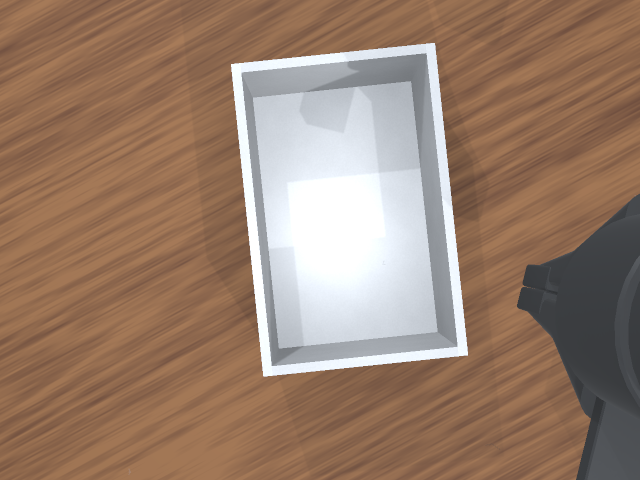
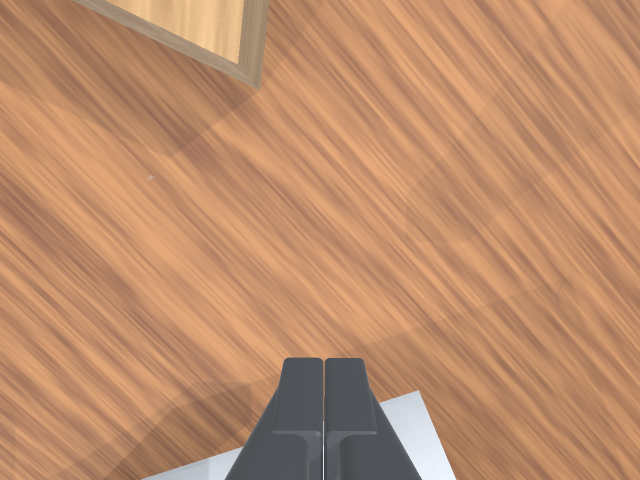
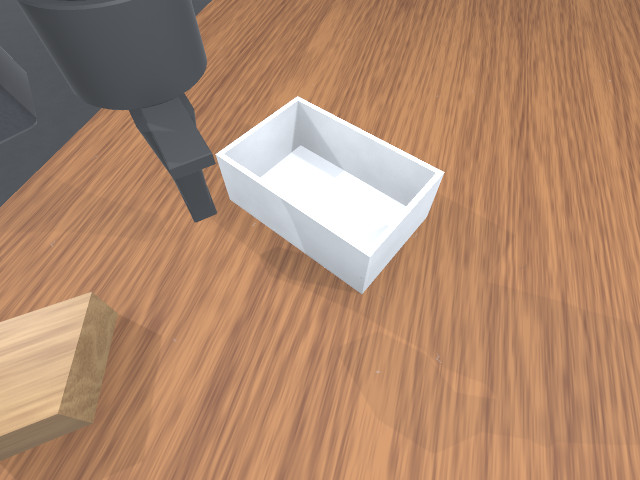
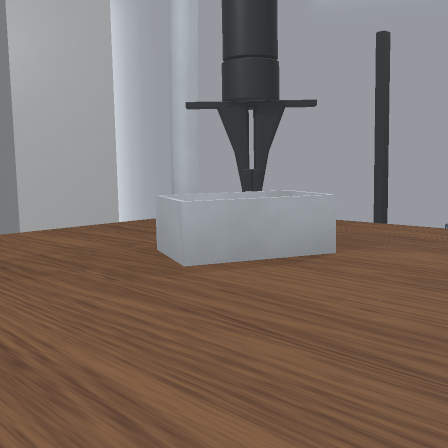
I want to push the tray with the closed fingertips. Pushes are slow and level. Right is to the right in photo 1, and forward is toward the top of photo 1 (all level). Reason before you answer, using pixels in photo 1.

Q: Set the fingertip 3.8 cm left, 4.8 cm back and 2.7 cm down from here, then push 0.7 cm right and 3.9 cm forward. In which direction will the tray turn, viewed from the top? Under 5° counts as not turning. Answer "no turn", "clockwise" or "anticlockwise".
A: Center of mass: (346, 213)
Path: (440, 386) to (455, 304)
Looking along the push, its line passes 6.0 cm right of the center of mass.
Pushing on the right turns it counterclockwise.
Answer: anticlockwise
